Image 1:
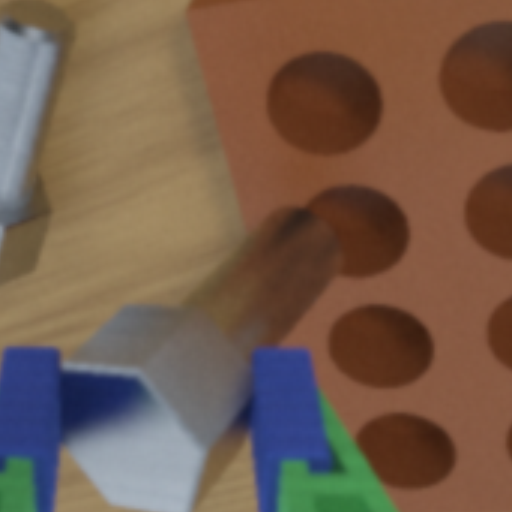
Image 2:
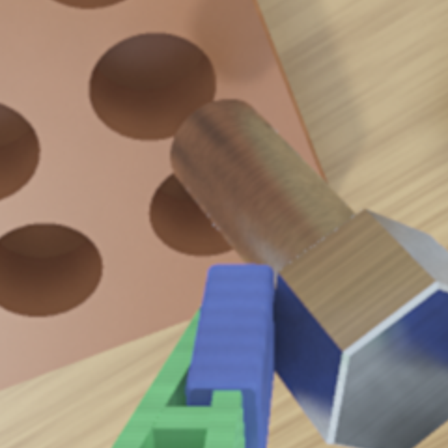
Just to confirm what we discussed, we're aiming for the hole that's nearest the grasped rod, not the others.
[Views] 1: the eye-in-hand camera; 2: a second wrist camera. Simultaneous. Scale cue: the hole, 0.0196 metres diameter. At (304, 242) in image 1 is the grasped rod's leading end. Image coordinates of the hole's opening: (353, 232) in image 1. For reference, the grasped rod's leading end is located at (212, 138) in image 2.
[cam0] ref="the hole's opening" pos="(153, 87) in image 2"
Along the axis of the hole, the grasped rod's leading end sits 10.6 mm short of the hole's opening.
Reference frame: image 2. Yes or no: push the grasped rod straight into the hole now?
No. Swing the grasped rod's tail end 19.4° left, pivoting on its tip. Shift the grasped rod 7.7 mm left and 4.0 mm to the near side. Then guide it straight in.
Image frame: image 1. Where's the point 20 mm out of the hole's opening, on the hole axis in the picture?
(346, 299)
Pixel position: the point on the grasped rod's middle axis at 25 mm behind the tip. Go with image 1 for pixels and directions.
(234, 320)
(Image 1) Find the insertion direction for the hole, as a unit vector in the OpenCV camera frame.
[0.23, -0.44, 0.87]
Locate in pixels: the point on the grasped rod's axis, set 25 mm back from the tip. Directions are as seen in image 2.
(293, 230)
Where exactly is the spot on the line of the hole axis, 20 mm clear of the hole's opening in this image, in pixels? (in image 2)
(161, 162)
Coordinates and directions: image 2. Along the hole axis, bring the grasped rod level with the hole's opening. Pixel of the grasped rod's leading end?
(206, 101)
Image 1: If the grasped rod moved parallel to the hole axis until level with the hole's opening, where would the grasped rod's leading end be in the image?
(310, 209)
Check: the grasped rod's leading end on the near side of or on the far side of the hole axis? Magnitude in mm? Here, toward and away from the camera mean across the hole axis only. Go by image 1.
3.2 mm to the near side
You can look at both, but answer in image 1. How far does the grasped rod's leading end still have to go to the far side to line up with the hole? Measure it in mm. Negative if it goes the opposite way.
+3.2
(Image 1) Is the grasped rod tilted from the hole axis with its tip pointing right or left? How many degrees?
19.5° right
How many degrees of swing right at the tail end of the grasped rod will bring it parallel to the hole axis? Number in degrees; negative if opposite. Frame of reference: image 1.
+19.5
